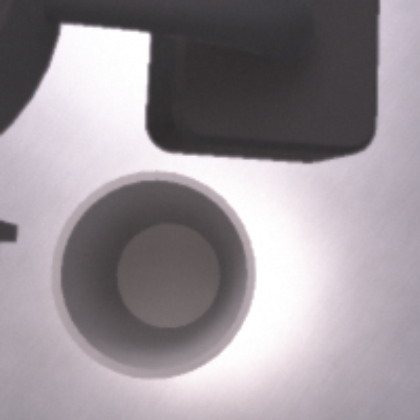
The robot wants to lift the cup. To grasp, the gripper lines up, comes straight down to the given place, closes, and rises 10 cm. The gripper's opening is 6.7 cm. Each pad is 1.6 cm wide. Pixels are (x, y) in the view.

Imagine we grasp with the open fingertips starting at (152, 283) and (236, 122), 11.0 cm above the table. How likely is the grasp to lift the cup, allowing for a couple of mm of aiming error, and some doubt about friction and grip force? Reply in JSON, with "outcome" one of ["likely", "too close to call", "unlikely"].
{"outcome": "too close to call"}
